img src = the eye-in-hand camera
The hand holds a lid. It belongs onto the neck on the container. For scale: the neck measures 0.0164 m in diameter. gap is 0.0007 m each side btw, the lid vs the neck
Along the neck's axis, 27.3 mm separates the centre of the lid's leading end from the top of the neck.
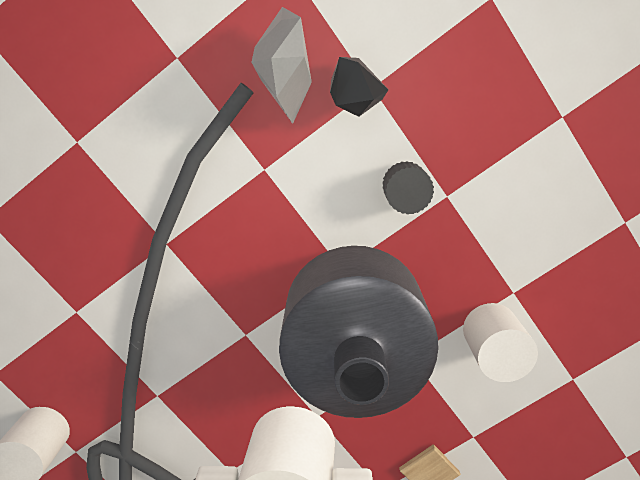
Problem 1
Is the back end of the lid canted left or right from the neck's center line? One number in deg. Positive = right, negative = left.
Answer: -4
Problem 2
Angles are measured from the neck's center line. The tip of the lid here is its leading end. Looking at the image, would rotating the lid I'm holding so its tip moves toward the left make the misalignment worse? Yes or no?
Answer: No
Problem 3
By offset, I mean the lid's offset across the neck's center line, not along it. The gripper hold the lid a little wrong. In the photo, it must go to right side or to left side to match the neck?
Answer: Right side
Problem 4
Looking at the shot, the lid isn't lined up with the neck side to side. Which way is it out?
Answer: Left
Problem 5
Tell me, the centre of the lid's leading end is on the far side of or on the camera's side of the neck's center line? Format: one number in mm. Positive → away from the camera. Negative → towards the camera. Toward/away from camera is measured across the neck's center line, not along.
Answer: -0.4
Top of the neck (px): (361, 382)
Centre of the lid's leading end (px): (293, 441)
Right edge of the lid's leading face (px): (334, 443)
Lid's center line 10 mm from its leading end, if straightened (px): (290, 469)
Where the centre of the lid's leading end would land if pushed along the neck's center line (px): (299, 381)
